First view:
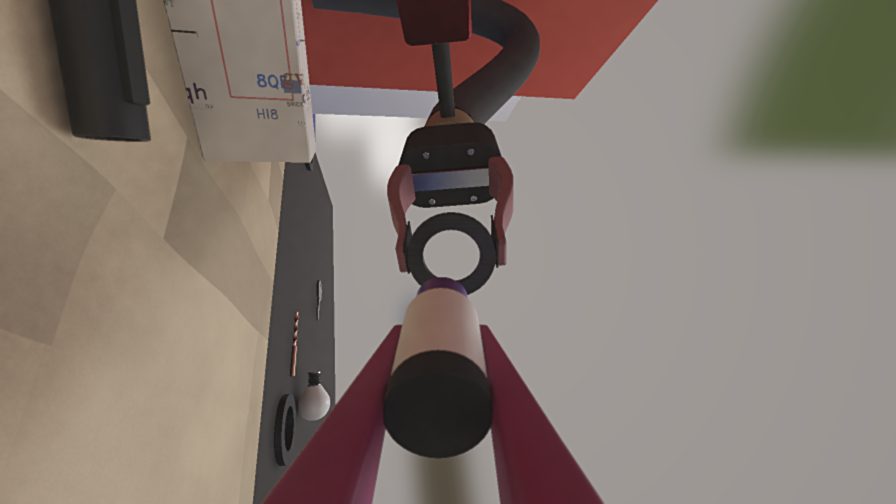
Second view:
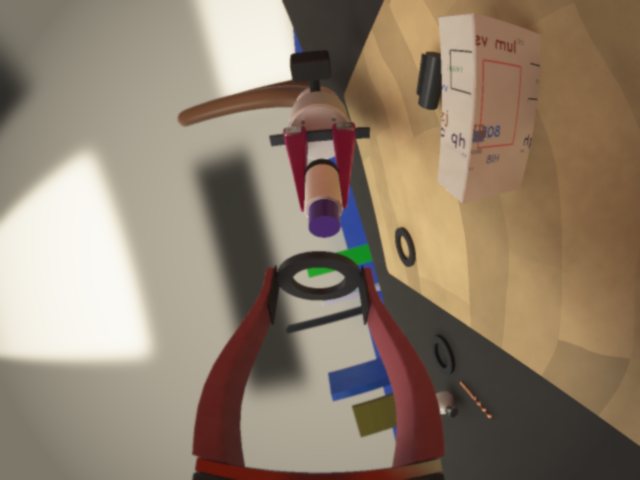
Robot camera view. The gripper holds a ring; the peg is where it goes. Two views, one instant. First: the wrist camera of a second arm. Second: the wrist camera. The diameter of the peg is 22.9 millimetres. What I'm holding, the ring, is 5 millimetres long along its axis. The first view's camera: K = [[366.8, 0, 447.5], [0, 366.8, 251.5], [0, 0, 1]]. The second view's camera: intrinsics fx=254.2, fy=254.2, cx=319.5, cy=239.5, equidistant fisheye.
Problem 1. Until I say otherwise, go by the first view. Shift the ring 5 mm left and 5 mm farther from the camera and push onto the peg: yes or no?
Yes. It's already straight, so go ahead.

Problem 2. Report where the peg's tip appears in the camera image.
[441, 300]

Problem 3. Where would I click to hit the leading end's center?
[451, 257]

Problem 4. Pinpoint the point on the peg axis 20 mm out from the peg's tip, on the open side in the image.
[442, 282]

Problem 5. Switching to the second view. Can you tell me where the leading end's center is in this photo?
[318, 275]

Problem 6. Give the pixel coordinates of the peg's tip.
[324, 227]

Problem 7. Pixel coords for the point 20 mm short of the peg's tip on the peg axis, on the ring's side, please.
[325, 249]

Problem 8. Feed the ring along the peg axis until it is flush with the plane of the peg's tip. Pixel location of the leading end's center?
[317, 223]

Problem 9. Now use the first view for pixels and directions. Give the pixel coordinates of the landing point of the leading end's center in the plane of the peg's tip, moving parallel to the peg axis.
[452, 291]

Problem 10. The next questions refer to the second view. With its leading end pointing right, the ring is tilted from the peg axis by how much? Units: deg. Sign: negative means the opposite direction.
1.4

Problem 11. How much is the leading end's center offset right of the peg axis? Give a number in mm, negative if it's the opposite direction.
-5

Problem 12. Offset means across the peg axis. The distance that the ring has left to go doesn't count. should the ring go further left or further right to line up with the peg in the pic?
further right
